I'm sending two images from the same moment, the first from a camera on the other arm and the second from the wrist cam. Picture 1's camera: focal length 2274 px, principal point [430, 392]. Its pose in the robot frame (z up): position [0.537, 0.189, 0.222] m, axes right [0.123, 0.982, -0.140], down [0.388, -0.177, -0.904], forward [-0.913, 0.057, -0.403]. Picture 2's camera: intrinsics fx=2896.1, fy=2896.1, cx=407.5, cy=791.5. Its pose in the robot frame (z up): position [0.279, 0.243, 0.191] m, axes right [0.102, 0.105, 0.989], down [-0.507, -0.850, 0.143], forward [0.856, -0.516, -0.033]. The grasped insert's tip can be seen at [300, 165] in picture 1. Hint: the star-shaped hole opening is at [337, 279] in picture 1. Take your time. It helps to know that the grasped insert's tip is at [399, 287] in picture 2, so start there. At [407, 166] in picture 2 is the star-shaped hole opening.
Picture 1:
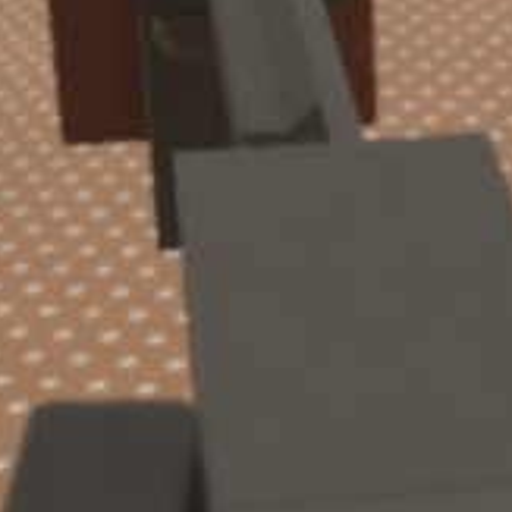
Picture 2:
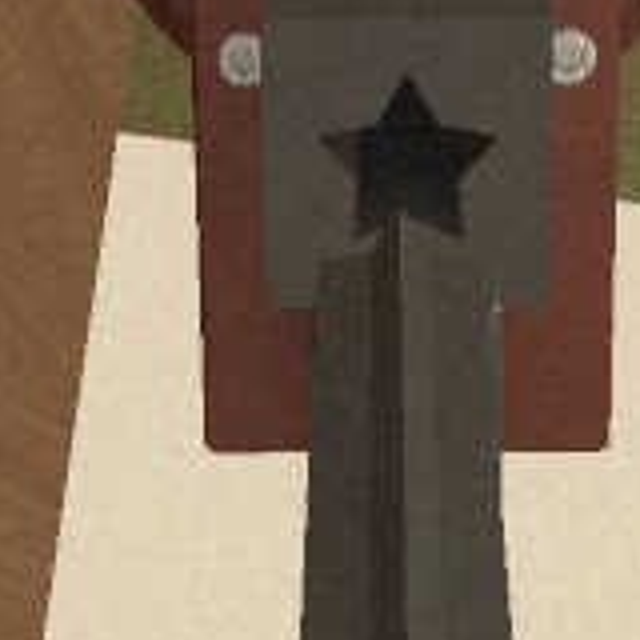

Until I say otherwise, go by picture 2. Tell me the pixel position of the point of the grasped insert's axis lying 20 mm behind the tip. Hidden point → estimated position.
[402, 464]

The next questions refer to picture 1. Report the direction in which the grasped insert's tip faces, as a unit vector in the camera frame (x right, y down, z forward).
[0.14, 0.49, -0.86]

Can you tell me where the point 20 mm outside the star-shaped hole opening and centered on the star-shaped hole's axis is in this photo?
[302, 130]

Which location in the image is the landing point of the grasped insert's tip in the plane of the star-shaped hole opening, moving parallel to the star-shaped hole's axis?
[327, 287]

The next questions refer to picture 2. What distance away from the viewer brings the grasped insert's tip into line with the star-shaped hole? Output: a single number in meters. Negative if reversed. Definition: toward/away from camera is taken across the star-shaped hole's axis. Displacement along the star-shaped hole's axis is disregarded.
-0.0005

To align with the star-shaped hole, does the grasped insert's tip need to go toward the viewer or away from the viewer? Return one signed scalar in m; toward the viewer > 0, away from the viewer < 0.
+0.0005

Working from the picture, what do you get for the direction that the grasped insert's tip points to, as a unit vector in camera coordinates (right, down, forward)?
[-0.01, -0.52, 0.85]

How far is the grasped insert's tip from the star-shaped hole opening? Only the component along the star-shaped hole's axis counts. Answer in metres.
0.0159 m

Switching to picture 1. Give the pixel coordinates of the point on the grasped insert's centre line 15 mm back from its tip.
[277, 71]

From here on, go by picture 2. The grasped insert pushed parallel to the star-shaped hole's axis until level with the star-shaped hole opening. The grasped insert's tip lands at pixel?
[399, 176]

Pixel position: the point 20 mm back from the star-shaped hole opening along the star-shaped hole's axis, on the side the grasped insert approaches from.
[409, 309]
